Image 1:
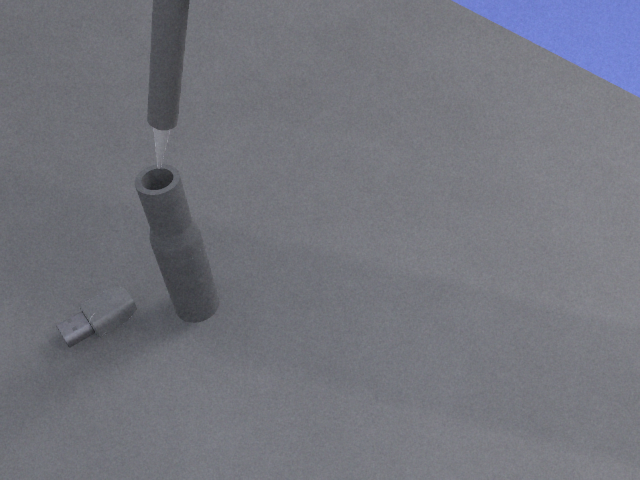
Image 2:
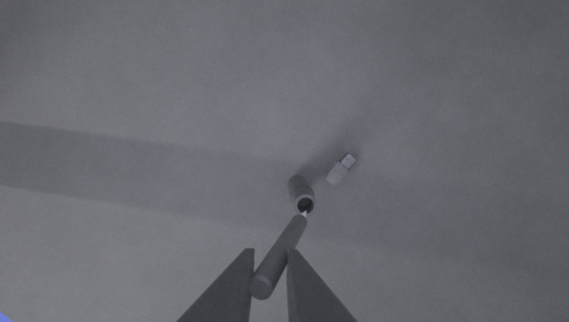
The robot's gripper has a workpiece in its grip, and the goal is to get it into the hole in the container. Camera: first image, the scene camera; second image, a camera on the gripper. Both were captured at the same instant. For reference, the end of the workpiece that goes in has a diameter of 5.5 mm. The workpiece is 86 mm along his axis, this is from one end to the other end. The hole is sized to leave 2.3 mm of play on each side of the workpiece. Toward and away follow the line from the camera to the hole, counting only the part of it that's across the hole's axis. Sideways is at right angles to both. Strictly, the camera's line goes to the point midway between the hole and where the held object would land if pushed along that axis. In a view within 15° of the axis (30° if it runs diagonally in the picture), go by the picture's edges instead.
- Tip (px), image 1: [159, 167]
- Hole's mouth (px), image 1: [157, 179]
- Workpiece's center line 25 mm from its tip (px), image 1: [163, 104]
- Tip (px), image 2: [305, 211]
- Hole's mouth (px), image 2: [305, 205]
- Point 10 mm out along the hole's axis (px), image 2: [307, 210]
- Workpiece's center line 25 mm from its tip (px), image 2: [297, 225]
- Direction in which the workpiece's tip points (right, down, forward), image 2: [0.23, -0.13, 0.96]
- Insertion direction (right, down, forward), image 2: [-0.05, -0.09, 0.99]
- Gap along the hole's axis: 2.1 mm
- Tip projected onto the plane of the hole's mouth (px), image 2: [305, 210]
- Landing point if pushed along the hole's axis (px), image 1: [160, 172]
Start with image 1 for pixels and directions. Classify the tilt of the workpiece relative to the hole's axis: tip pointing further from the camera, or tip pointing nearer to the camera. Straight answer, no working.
Further
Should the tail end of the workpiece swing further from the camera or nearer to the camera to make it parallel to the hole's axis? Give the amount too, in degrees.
6° further
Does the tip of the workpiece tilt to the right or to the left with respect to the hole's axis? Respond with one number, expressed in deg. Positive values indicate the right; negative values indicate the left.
-15
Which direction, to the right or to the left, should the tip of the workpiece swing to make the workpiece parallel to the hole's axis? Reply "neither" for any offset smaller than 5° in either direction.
Right
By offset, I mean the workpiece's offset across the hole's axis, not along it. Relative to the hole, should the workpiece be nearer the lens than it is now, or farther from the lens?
Nearer
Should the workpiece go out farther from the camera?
No
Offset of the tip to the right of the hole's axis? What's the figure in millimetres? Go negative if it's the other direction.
1.6
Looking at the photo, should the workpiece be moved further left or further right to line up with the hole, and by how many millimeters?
Further left, 1.6 mm
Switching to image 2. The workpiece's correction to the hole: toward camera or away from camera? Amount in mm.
Toward camera, 2.7 mm.
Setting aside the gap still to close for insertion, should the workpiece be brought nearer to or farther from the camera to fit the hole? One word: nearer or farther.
nearer
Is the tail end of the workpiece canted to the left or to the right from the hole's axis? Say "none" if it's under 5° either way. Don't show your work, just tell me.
Left
